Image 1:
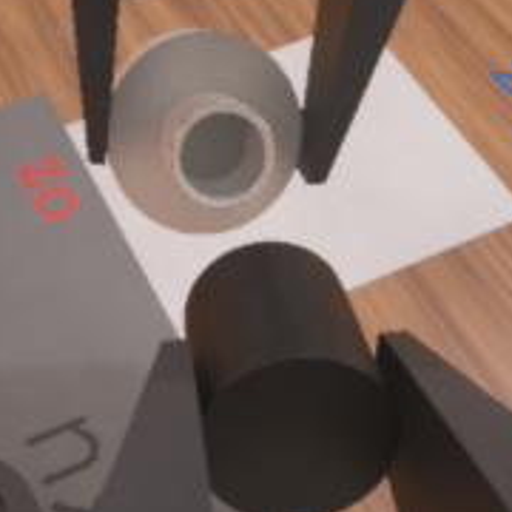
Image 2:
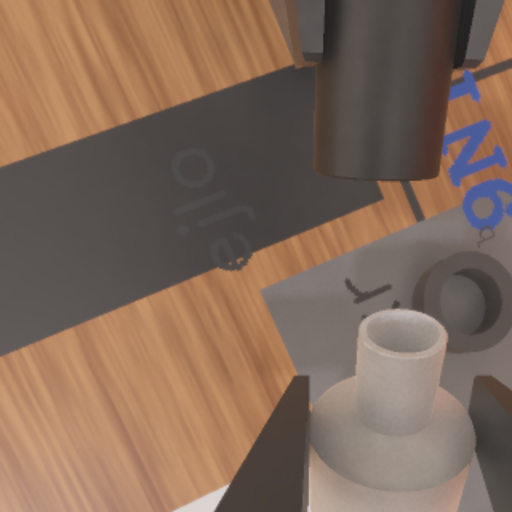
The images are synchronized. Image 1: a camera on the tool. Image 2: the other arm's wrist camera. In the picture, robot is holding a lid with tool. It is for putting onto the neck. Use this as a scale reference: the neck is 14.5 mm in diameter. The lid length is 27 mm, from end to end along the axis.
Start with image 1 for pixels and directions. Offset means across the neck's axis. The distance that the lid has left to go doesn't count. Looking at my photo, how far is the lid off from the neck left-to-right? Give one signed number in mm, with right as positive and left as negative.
+3 mm
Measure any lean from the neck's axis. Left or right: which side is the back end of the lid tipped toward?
Left
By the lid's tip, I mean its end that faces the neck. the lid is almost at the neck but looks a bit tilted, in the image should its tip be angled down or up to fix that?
its tip should be angled down.
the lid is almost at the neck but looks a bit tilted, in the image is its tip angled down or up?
its tip is angled up.
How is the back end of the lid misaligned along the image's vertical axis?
Tilted down
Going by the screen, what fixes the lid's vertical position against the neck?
Bring it higher
